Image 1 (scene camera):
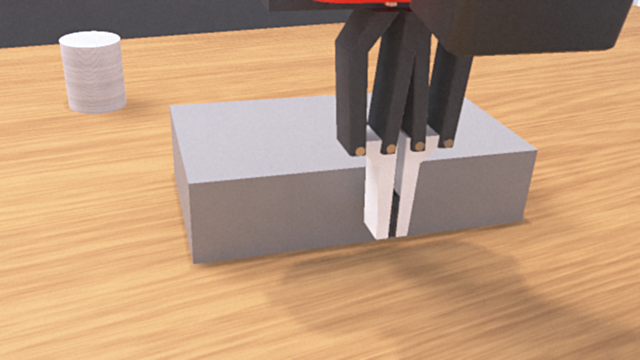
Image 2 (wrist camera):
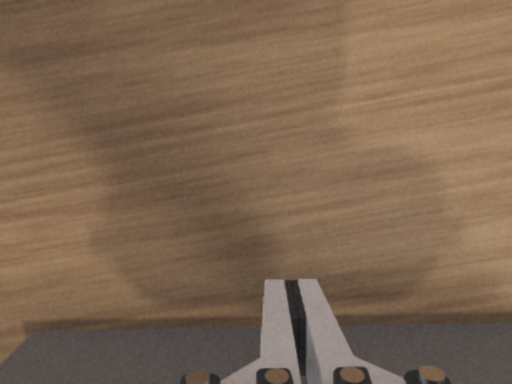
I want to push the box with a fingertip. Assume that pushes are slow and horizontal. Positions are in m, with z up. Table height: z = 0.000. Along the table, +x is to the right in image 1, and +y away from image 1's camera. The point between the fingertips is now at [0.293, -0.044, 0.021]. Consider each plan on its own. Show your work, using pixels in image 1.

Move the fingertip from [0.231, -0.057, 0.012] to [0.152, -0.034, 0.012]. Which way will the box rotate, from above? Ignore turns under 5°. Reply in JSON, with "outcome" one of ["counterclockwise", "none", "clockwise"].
Center of mass: [342, 162]
Path: [262, 251] to [116, 221]
Looking along the push, its line passes 0.091 m left of the center of mass.
Pushing on the left turns it clockwise.
Answer: {"outcome": "clockwise"}

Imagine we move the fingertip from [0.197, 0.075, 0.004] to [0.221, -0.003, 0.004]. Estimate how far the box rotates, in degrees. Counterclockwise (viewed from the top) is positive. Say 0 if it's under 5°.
Center of mass: [342, 162]
Path: [228, 151] to [252, 210]
Looking along the push, its line passes 0.058 m right of the center of mass.
Pushing on the right turns it counterclockwise.
Answer: 32

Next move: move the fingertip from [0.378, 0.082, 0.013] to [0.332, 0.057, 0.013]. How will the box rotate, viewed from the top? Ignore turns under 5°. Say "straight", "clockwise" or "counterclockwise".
Center of mass: [342, 162]
Path: [488, 146] to [428, 158]
The line of the push goes through the center of mass.
That leaves almost no lever to turn it.
Answer: straight

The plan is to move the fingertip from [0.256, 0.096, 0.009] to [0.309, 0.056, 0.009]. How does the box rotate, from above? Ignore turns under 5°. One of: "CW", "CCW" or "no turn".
Center of mass: [342, 162]
Path: [314, 136] to [393, 164]
Looking along the push, its line passes 0.046 m left of the center of mass.
Pushing on the left turns it clockwise.
Answer: CW

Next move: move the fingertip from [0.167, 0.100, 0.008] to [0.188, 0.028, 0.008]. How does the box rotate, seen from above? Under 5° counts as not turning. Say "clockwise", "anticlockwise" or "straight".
Center of mass: [342, 162]
Path: [190, 129] to [204, 176]
Looking along the push, its line passes 0.080 m right of the center of mass.
Pushing on the right turns it counterclockwise.
Answer: anticlockwise

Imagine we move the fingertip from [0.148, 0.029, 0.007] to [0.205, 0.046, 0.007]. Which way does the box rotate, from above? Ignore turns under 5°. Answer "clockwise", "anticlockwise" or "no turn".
Center of mass: [342, 162]
Path: [140, 174] to [235, 166]
Looking along the push, its line passes 0.039 m left of the center of mass.
Pushing on the left turns it clockwise.
Answer: clockwise

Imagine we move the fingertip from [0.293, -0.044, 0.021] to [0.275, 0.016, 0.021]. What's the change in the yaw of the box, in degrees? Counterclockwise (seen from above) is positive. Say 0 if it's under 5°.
Center of mass: [342, 162]
Path: [385, 228] to [346, 173]
Looking along the push, its line passes 0.001 m left of the center of mass.
That leaves almost no lever to turn it.
Answer: 0

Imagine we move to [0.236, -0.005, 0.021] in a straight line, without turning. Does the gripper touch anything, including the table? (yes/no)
Path of the gripper's tip: [385, 228] to [278, 187]
Height above the table: 0.021 m to 0.021 m
After 0.015 m, a finger hits the box at [364, 166].
Answer: yes
